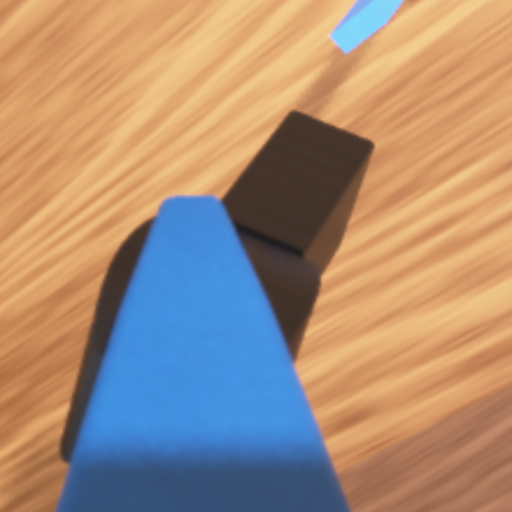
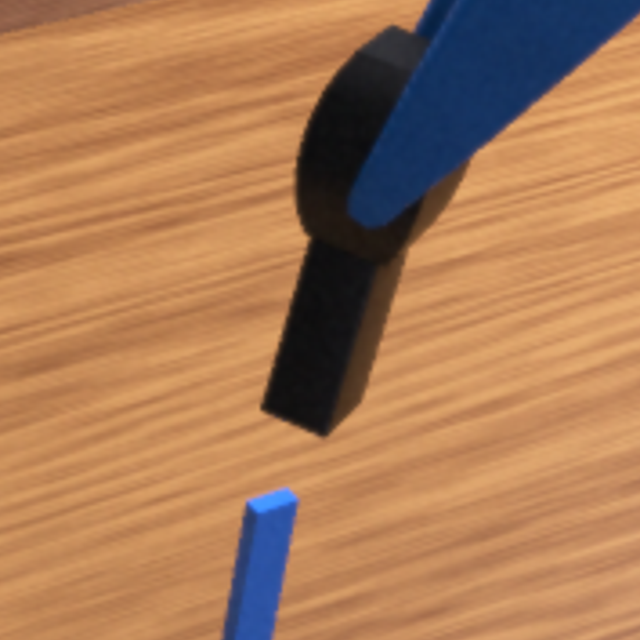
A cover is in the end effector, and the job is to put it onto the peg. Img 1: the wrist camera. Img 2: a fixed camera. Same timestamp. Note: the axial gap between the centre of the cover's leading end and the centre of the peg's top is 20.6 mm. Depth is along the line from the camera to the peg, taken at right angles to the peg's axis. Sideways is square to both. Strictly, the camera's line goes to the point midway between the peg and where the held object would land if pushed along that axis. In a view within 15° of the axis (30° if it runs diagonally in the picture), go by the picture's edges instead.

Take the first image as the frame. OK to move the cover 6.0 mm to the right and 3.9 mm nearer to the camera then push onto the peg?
Not yet. That move goes the wrong way. Swing the cover's rear end 10° further from the camera, pivoting on its leading end. Roll it 30° clockwise, as seen from its rear end. Shift the cover 6.0 mm to the left and 3.9 mm nearer to the camera. Then push it straight on.
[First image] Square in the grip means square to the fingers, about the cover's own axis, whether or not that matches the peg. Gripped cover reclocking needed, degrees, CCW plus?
+15°
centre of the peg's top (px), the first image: (357, 29)
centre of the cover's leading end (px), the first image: (315, 179)
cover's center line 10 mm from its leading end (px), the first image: (286, 220)
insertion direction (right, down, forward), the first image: [0.40, -0.54, 0.74]
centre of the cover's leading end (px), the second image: (310, 407)
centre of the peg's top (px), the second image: (272, 500)
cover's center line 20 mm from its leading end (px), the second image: (351, 270)
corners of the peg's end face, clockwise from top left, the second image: (245, 501), (286, 488), (298, 499), (257, 512)
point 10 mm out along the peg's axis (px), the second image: (283, 440)
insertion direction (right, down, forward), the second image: [-0.13, 0.74, 0.66]
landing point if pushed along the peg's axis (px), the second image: (287, 533)
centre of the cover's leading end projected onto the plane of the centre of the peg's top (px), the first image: (383, 83)
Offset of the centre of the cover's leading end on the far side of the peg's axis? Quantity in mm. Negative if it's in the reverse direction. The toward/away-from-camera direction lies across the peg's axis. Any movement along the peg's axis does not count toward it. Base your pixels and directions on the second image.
-6.6
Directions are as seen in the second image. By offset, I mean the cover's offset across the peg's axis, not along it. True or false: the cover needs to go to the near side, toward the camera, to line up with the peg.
False
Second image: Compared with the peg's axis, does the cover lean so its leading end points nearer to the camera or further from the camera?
nearer
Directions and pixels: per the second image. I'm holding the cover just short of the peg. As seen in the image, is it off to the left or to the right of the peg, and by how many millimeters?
To the right, 2.8 mm
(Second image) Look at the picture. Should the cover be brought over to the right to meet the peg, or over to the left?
left
